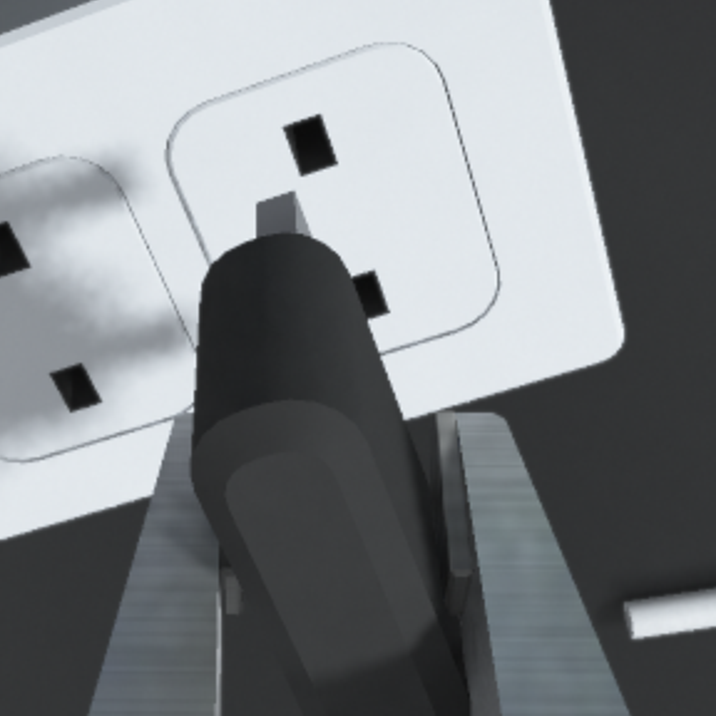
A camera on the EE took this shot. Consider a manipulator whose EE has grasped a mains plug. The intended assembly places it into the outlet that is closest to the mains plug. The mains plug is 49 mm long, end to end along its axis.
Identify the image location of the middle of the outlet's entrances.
[338, 224]

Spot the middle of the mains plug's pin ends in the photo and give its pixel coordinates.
[320, 309]

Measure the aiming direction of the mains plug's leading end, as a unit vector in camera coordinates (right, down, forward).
[0.03, -0.59, 0.81]

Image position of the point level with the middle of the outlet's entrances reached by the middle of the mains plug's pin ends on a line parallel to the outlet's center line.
[303, 198]

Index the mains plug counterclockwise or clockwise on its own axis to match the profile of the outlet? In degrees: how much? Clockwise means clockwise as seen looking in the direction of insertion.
Clockwise, 1°

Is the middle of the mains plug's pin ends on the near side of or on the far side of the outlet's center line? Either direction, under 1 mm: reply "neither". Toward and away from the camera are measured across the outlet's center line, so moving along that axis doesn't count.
Near side

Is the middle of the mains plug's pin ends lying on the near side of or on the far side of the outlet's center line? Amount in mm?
Near side, 4 mm

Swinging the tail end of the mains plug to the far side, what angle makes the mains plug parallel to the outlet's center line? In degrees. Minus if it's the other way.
4

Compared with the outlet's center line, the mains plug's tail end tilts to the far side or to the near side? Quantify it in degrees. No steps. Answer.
Near side, 4°

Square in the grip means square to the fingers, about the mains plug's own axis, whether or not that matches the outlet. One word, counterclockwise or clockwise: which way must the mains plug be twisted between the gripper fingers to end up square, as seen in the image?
clockwise
